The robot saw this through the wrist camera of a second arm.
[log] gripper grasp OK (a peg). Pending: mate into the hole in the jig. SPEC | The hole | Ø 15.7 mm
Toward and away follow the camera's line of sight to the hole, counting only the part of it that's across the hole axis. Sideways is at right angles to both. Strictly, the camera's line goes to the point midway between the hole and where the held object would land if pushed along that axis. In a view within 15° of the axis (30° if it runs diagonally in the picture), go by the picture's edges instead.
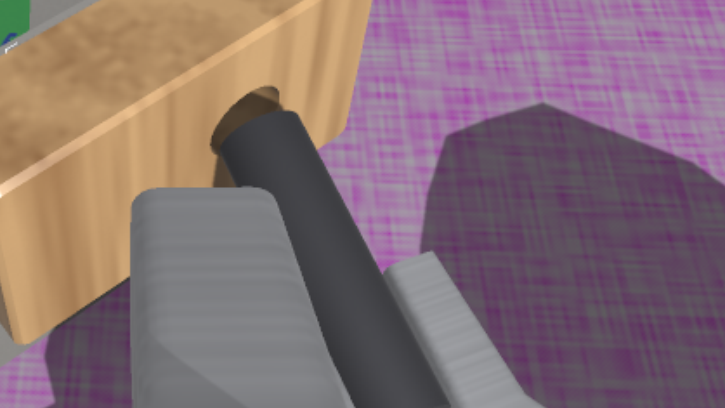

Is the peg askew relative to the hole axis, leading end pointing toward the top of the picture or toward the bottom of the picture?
up
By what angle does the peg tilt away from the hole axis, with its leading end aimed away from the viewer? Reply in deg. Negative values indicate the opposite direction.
0
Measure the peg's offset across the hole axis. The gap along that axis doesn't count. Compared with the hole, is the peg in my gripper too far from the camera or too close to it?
It's too far from the camera.
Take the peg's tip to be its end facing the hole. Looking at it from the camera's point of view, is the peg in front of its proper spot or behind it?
behind
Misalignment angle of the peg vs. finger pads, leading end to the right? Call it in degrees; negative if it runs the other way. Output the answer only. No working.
0
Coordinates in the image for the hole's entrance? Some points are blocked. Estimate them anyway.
(245, 121)
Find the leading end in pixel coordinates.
(259, 135)
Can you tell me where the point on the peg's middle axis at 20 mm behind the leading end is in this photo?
(309, 235)
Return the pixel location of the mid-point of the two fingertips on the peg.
(337, 294)
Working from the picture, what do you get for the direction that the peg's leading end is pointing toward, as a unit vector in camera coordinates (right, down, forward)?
[-0.35, -0.80, 0.49]
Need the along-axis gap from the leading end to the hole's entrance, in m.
0.0027
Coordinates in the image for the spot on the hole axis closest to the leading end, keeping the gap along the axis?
(255, 131)
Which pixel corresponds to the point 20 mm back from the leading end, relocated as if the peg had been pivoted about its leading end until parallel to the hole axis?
(340, 213)
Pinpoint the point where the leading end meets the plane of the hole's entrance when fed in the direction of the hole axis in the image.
(249, 125)
